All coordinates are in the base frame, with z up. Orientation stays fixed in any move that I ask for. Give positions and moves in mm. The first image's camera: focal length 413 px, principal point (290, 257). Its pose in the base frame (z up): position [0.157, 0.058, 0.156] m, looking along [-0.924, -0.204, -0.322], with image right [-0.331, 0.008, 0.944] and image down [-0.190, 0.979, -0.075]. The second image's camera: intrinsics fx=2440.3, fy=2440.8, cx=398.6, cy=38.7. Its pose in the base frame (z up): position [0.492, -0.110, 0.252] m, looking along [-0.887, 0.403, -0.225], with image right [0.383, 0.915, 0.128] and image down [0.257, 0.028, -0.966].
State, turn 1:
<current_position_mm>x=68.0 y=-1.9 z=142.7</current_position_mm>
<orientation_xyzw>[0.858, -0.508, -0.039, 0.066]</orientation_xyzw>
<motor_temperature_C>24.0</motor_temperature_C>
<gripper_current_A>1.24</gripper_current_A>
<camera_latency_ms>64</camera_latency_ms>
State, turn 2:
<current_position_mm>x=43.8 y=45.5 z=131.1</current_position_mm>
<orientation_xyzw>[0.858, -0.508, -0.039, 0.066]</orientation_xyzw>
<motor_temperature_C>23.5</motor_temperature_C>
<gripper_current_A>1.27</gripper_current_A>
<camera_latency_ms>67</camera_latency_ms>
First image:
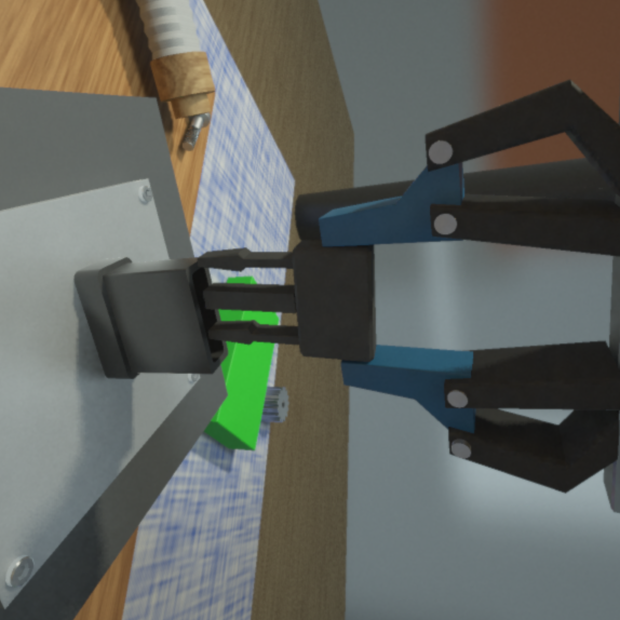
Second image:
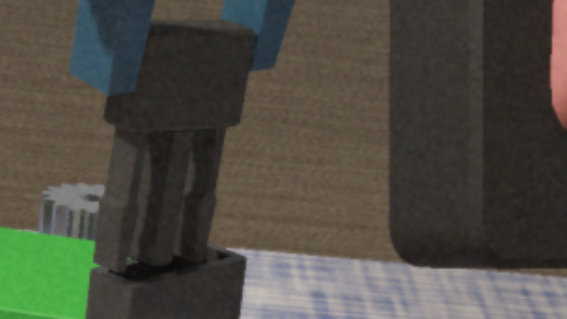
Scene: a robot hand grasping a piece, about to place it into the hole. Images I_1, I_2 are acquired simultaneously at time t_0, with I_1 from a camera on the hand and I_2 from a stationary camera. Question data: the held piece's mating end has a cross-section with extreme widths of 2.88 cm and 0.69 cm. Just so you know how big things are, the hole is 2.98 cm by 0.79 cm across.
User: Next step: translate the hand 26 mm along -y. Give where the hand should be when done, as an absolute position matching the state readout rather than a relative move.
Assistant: x=43.8 y=19.5 z=131.1
